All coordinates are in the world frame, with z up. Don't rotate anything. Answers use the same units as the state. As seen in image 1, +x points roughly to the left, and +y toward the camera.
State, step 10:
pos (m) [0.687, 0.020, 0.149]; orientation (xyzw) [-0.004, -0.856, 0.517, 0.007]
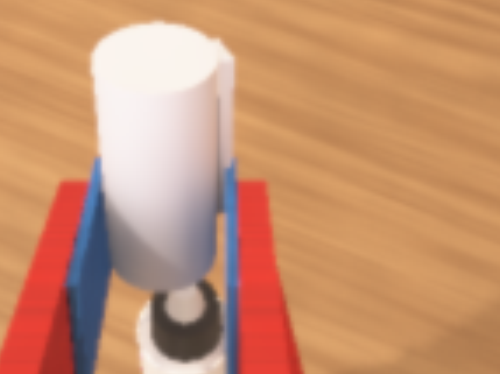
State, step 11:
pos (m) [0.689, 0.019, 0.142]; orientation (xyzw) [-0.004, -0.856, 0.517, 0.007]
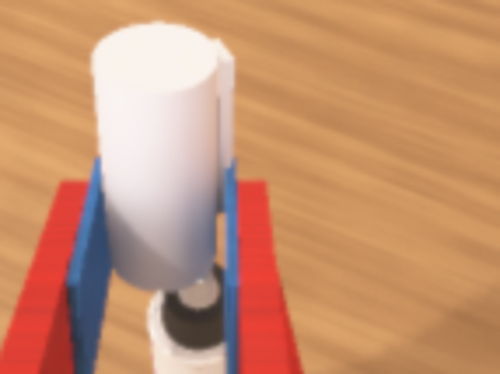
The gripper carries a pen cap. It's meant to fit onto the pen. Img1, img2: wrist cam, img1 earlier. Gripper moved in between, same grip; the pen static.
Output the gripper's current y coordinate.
0.019 m

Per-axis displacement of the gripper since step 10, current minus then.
[0.002, -0.001, -0.007]

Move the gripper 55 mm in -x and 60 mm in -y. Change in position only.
[-0.055, -0.060, 0.000]
